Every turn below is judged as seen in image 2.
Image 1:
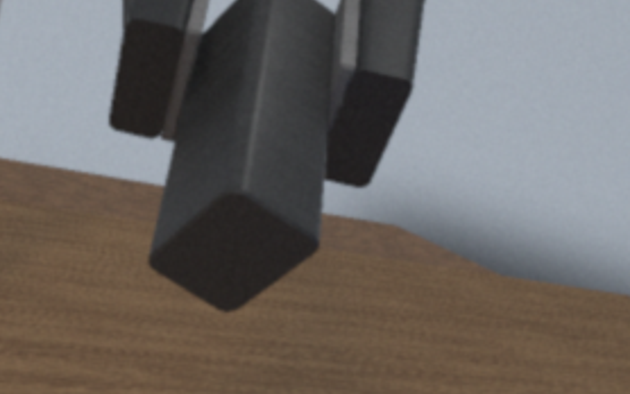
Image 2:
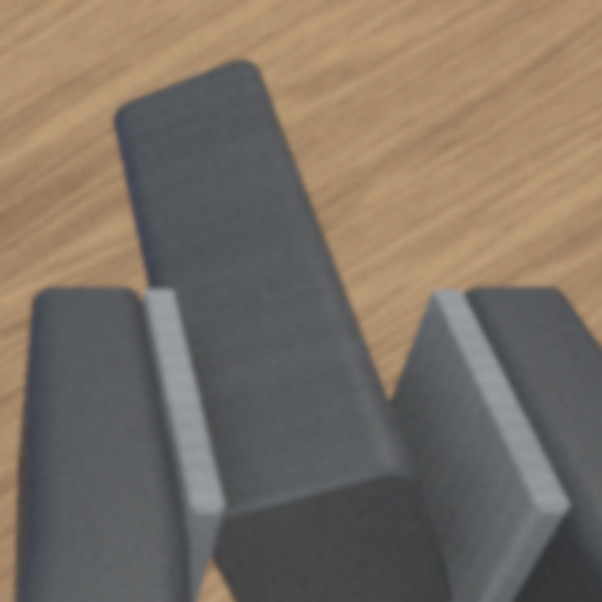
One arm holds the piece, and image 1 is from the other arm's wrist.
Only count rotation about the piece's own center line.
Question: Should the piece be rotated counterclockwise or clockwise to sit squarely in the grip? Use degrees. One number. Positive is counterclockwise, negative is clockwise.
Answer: -25.4
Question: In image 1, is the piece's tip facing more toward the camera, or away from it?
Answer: Toward
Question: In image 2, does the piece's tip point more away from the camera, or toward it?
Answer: Away
